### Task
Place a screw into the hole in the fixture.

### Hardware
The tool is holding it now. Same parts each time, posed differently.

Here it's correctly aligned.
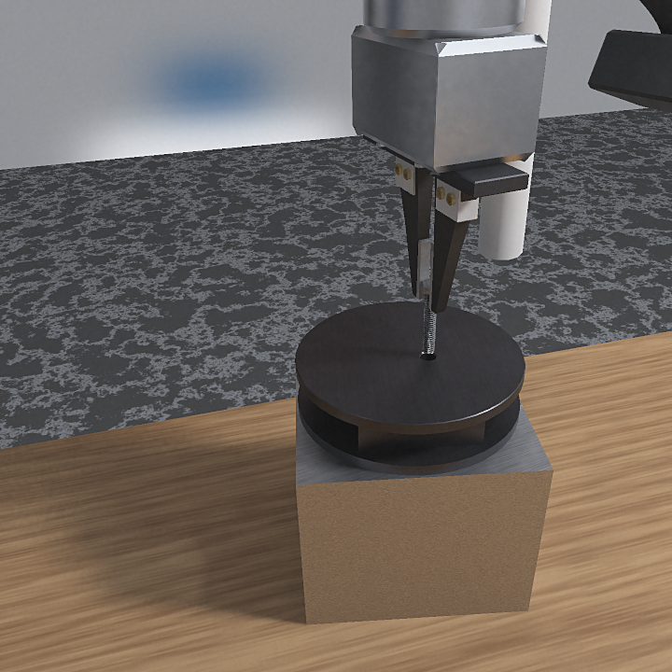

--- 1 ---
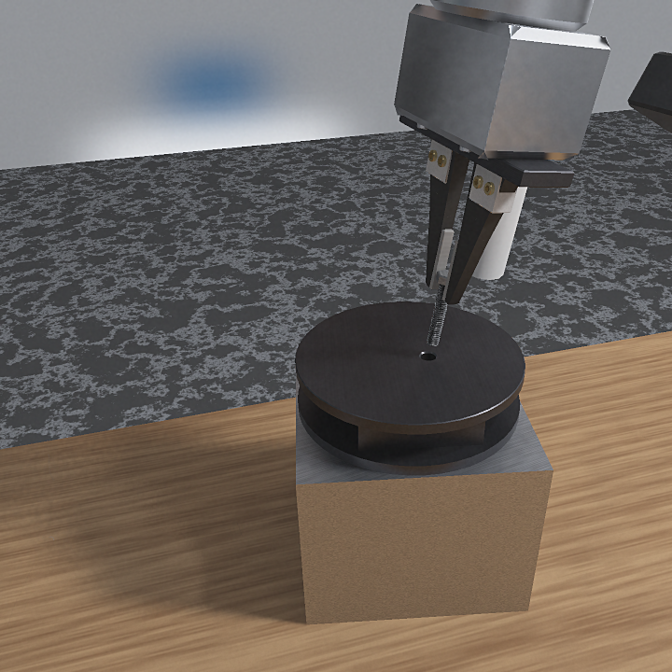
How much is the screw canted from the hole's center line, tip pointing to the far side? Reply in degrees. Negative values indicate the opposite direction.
-2
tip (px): [432, 343]
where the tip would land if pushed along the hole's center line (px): [431, 355]
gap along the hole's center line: 7 mm
